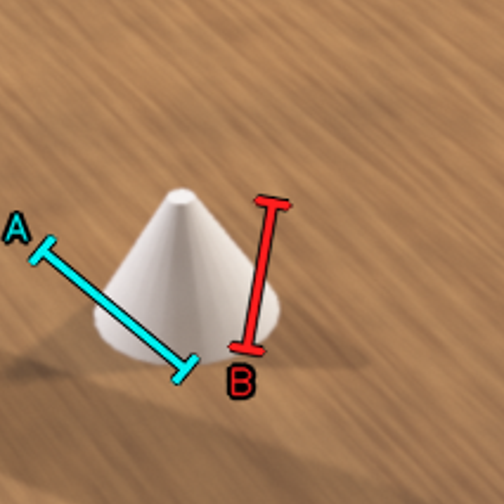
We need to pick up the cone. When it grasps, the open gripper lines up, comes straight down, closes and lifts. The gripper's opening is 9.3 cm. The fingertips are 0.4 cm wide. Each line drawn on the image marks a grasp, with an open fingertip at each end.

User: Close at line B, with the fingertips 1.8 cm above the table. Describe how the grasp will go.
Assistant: The fingers miss it, and close on air.
